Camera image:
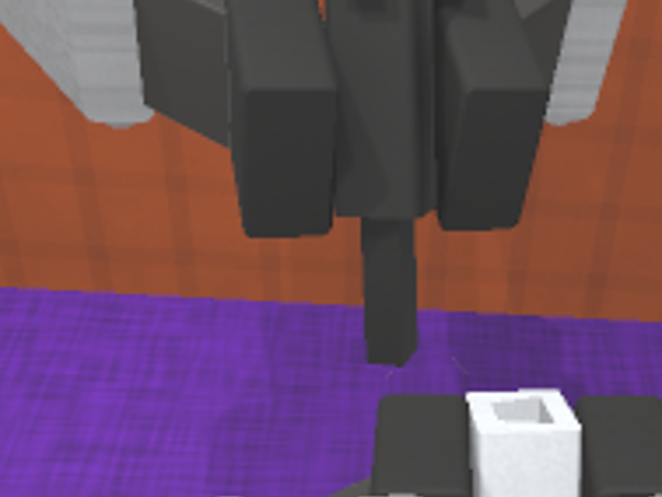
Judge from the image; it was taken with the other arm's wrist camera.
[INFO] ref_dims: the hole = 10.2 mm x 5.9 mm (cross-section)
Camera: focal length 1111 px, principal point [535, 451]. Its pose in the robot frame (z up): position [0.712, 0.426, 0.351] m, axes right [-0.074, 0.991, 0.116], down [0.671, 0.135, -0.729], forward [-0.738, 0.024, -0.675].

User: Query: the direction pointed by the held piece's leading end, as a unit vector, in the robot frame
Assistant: [0.39, 0.12, -0.91]

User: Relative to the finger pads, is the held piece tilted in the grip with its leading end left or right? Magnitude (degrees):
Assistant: 0°

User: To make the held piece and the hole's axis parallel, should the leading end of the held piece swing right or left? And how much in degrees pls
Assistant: 0°

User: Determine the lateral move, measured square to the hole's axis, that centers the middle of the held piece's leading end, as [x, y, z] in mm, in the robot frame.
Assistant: [12.6, 16.2, 7.6]

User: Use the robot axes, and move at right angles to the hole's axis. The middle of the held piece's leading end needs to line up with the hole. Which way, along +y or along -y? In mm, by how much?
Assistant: +y, 16.2 mm

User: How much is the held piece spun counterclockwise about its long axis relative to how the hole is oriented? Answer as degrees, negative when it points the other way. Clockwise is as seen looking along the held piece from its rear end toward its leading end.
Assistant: -14

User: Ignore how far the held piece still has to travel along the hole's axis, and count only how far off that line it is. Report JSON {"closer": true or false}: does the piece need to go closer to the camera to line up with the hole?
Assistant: {"closer": true}

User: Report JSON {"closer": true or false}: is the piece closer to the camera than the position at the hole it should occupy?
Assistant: {"closer": false}

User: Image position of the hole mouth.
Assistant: [520, 410]

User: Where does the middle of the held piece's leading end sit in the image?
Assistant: [391, 358]

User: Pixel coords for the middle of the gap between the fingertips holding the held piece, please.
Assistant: [394, 165]

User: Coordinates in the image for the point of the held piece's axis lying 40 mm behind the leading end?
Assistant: [379, 6]

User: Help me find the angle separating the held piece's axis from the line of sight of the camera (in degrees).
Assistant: 76°

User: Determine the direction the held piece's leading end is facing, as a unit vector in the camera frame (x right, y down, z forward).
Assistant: [-0.01, 0.94, 0.33]

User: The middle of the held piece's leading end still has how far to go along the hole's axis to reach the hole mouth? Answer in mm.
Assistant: 1.9 mm

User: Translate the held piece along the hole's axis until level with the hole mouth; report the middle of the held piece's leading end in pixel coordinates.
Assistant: [391, 373]

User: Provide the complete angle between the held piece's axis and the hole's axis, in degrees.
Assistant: 0°
